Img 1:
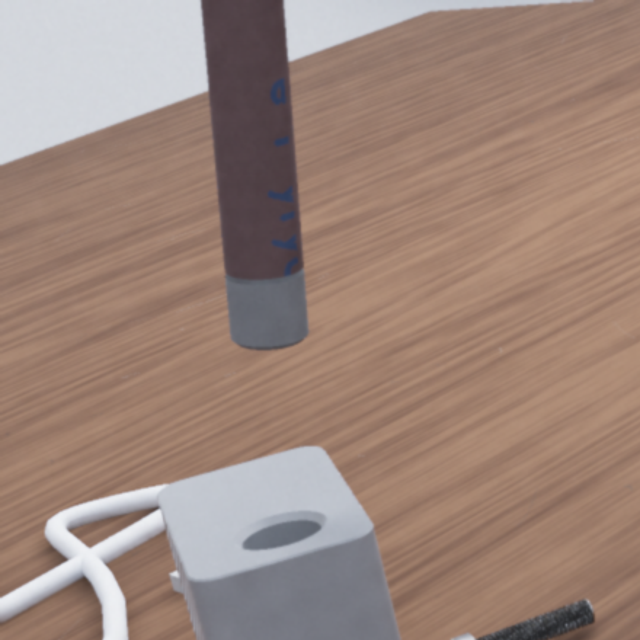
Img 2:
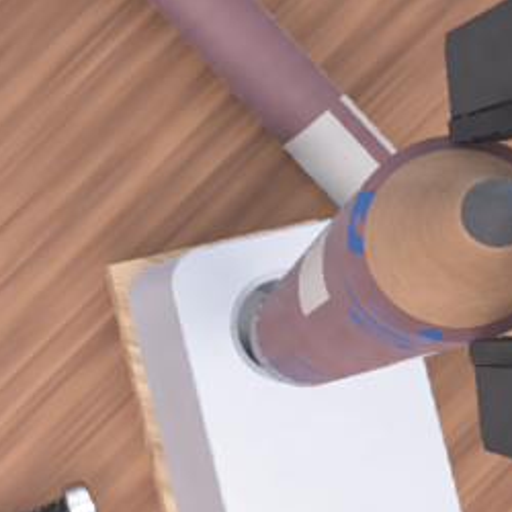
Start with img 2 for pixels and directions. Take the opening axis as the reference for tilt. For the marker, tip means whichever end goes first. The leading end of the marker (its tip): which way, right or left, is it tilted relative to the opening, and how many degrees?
Right, 9°
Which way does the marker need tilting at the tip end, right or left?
Left
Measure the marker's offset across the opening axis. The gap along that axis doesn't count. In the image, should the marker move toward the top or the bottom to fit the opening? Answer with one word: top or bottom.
top
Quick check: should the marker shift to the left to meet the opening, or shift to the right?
It should shift to the right.
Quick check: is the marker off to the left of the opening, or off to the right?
It's off to the left.
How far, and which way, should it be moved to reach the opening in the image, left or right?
6.8 mm right
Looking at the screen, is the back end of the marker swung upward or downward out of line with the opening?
upward
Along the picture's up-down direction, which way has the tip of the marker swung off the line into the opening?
Downward
